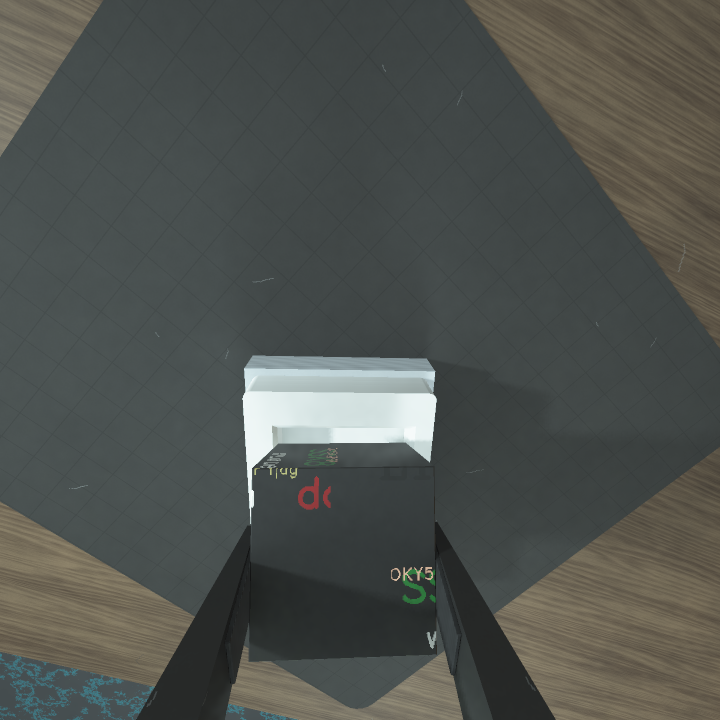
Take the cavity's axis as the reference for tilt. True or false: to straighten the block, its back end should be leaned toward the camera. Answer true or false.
false
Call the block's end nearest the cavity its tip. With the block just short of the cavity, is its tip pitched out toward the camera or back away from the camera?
Back away from the camera
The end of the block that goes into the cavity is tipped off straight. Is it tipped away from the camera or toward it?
away
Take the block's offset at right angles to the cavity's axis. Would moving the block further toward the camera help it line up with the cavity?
No
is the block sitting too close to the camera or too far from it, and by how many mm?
too close to the camera, 5.7 mm
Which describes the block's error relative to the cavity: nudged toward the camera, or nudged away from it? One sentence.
It's nudged toward the camera.
